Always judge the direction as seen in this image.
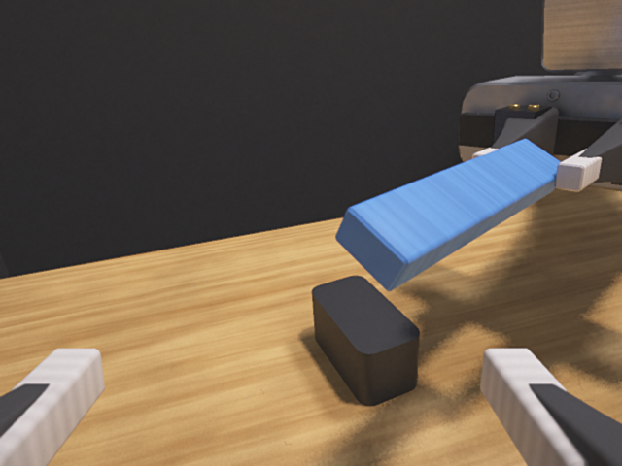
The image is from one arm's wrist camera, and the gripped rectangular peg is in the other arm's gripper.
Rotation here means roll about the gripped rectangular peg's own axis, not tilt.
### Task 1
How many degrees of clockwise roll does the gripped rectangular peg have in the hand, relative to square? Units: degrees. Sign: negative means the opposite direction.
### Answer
29
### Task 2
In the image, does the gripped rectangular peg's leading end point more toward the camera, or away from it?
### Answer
toward
